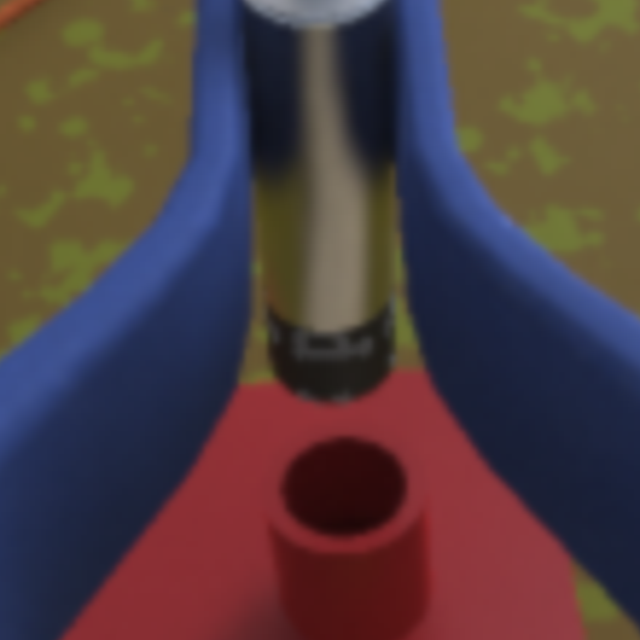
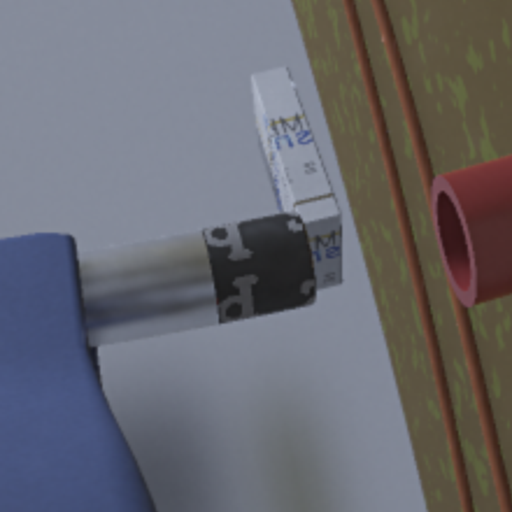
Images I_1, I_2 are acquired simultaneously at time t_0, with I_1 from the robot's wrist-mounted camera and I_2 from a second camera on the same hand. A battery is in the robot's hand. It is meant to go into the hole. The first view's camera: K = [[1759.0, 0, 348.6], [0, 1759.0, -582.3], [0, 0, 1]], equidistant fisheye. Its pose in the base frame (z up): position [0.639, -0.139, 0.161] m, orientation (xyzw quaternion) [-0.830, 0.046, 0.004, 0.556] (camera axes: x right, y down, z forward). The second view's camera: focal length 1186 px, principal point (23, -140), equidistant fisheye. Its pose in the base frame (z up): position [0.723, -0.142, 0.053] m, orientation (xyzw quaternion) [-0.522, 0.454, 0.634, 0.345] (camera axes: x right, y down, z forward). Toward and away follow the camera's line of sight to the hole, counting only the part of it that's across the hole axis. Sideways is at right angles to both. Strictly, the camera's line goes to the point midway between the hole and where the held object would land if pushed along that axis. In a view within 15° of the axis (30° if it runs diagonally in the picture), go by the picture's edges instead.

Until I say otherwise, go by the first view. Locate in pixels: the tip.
(331, 358)

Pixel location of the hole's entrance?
(343, 486)

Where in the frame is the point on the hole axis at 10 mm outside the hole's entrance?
(336, 425)

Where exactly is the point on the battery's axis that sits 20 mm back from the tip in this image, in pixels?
(325, 205)

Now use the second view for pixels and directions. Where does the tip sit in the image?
(306, 257)

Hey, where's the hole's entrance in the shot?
(453, 241)

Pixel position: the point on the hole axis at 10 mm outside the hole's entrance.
(363, 265)

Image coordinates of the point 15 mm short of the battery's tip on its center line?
(168, 284)

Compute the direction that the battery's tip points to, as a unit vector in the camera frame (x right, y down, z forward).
[0.98, -0.18, -0.03]

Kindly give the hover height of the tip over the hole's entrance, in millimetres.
15.4 mm

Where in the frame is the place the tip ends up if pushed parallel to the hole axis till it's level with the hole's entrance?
(443, 221)

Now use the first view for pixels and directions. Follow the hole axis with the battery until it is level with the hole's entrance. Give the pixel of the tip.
(343, 456)

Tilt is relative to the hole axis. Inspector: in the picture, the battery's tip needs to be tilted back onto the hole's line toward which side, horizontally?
Right

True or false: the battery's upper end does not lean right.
false

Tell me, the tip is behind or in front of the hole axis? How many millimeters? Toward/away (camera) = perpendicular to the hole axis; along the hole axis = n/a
Behind, 3.4 mm

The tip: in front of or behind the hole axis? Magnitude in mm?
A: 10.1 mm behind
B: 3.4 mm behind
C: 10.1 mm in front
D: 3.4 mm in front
B
